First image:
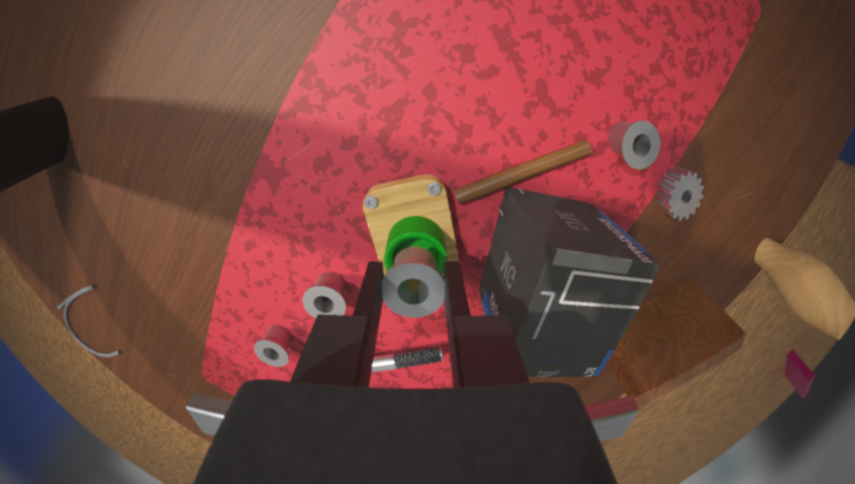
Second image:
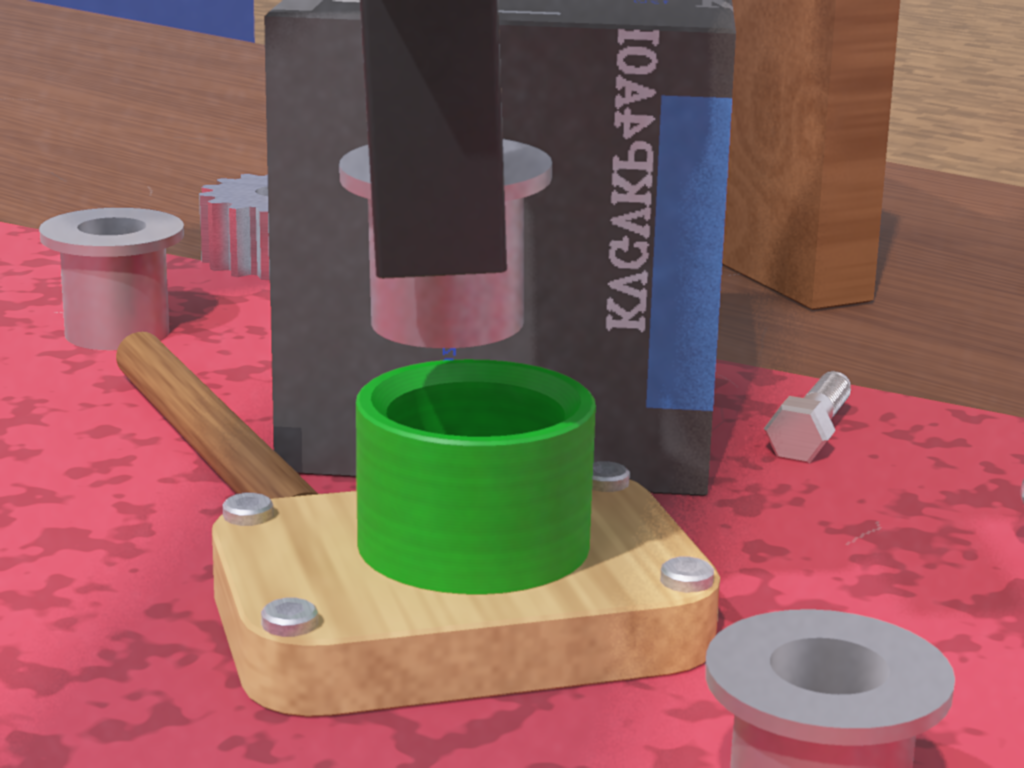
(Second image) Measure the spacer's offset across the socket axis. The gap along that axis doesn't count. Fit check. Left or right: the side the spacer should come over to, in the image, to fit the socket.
Right
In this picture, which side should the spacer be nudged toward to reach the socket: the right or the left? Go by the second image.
It should be nudged toward the right.
